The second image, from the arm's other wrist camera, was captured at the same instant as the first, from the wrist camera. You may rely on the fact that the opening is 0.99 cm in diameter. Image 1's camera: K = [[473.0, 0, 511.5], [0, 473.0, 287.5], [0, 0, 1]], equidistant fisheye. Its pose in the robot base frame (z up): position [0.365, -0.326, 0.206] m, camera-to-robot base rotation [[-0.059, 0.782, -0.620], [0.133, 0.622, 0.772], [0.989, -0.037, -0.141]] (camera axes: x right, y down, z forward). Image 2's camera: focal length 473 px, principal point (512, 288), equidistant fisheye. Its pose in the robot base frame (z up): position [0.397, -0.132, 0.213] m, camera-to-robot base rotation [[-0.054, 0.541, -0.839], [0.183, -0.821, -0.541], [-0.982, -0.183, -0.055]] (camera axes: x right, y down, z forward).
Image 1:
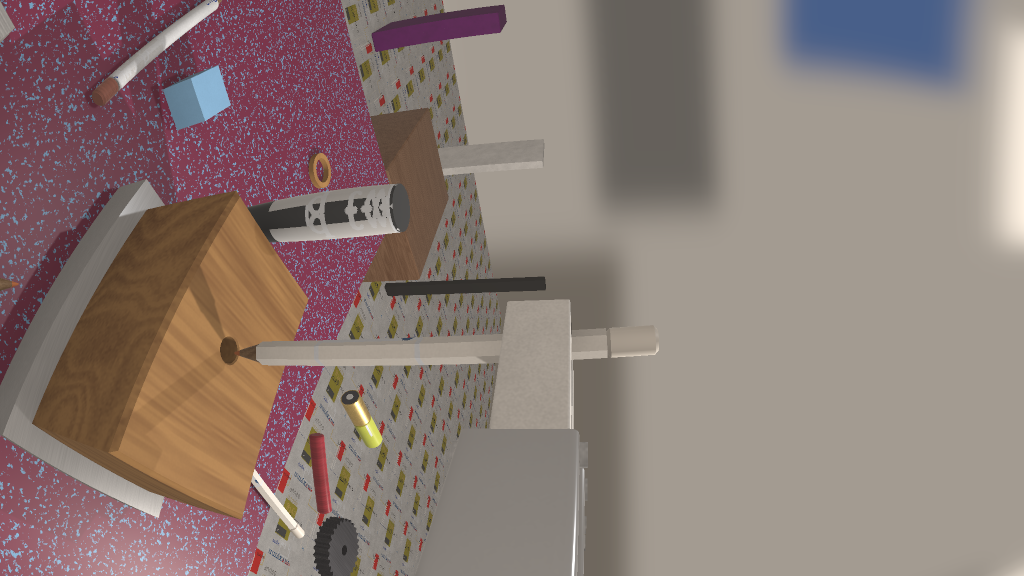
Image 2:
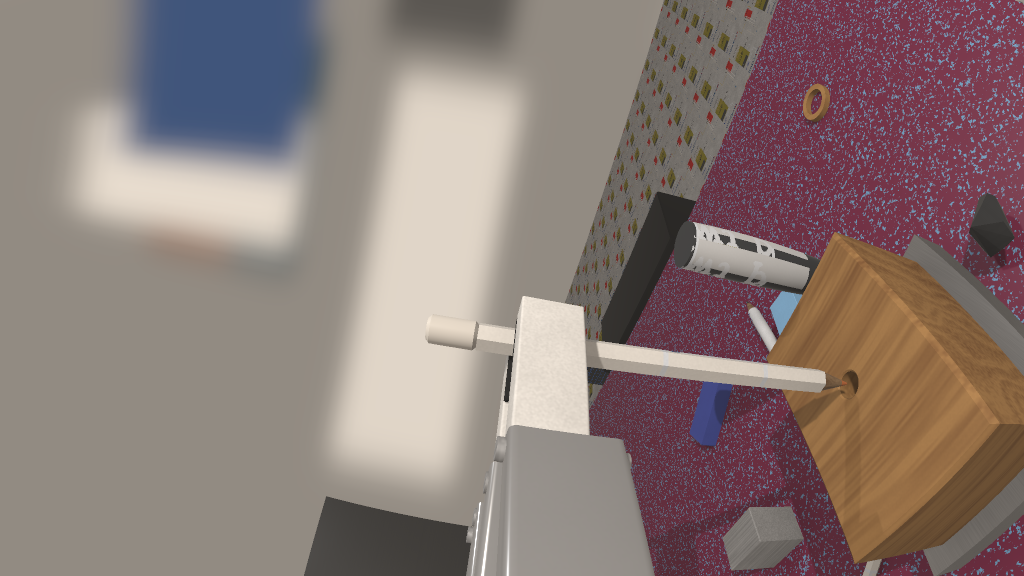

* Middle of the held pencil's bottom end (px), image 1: (235, 353)
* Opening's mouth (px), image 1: (229, 350)
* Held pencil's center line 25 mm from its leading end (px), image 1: (287, 353)
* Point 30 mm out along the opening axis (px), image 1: (294, 352)
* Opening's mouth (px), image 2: (848, 384)
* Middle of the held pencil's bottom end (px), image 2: (846, 383)
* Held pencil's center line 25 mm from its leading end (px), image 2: (794, 378)
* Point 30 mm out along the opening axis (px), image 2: (787, 376)
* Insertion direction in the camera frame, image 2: [0.98, 0.18, 0.05]
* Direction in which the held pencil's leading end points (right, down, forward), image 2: [0.99, 0.16, 0.03]
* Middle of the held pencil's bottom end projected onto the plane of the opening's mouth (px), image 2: (850, 384)
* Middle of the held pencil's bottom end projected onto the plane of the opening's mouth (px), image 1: (230, 352)

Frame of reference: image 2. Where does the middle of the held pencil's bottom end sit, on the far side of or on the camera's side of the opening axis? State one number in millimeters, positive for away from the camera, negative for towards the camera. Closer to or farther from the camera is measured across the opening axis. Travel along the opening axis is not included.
-1.1

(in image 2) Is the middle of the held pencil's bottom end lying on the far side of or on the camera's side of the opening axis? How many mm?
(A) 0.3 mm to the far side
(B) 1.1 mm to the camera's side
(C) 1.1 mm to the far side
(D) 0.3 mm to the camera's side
B

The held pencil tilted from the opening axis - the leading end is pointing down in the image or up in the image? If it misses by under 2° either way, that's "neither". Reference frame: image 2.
neither

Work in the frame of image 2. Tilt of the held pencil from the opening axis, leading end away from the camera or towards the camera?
Towards

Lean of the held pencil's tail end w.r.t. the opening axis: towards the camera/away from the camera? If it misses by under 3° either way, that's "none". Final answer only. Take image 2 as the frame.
none

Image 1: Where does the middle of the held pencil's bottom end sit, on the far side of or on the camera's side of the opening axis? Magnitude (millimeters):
0.4 mm to the far side

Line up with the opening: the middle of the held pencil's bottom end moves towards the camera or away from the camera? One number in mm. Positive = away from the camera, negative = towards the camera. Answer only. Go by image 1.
-0.4
